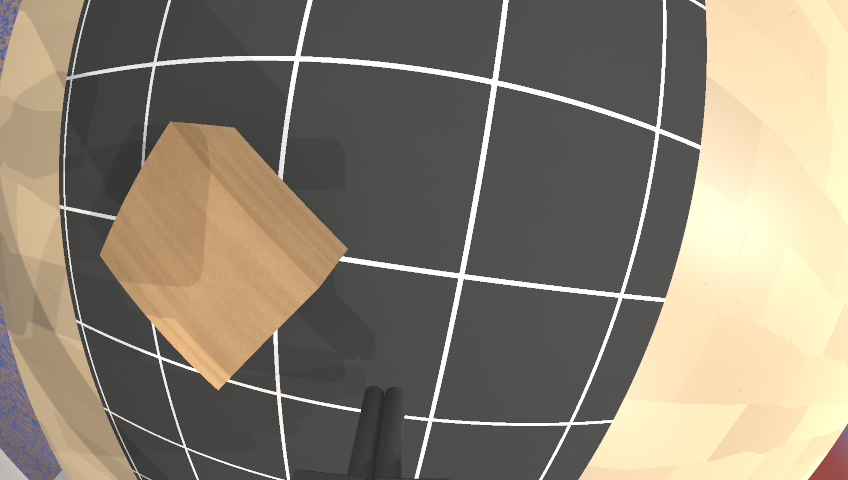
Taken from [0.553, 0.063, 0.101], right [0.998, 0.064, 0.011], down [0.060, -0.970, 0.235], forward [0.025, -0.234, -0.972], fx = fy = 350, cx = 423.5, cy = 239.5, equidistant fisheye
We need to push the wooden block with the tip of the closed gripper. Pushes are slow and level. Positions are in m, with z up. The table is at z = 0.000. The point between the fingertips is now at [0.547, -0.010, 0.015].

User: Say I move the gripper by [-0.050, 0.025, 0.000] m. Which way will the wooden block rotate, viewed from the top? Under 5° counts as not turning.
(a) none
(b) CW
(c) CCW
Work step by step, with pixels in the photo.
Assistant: The push goes from [385, 399] to [227, 312].
In the photo, it goes mostly left.
The center of mass is at [217, 252].
The push's line passes below the center of mass.
Pushing left, below the center of mass, turns it clockwise.
Answer: b

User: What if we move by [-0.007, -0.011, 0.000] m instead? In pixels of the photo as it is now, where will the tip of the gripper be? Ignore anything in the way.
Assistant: [363, 423]
